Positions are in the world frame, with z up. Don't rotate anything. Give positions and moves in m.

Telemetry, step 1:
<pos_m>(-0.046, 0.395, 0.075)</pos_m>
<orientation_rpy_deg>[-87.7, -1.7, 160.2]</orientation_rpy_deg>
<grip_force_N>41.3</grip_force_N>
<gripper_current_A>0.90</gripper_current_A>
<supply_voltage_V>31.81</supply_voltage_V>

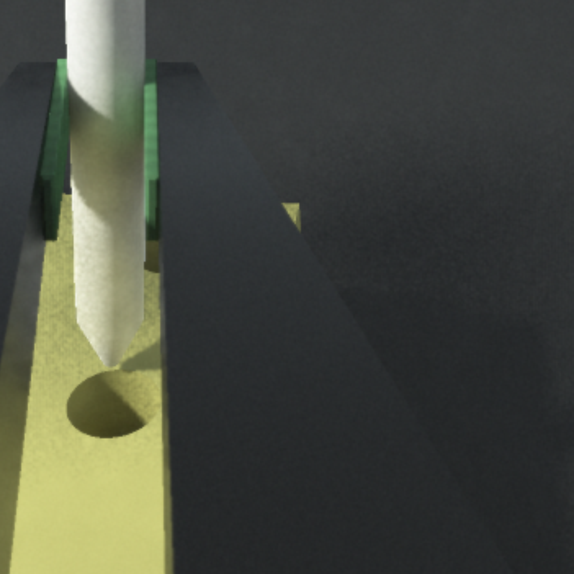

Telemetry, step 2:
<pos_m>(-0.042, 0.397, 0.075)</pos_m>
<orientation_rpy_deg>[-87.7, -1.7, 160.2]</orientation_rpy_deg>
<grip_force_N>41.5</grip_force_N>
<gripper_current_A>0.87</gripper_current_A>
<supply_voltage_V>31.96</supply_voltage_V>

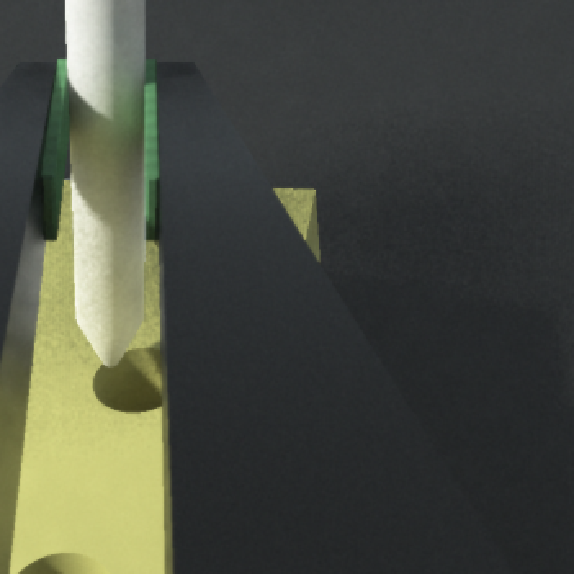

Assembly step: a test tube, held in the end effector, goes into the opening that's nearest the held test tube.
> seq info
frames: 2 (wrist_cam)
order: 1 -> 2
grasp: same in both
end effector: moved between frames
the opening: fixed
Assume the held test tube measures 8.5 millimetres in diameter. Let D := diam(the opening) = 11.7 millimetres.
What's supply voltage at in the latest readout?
31.96 V
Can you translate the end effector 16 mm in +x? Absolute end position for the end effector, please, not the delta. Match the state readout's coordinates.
(-0.026, 0.397, 0.075)
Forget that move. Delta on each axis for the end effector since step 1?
(0.004, 0.002, 0.000)
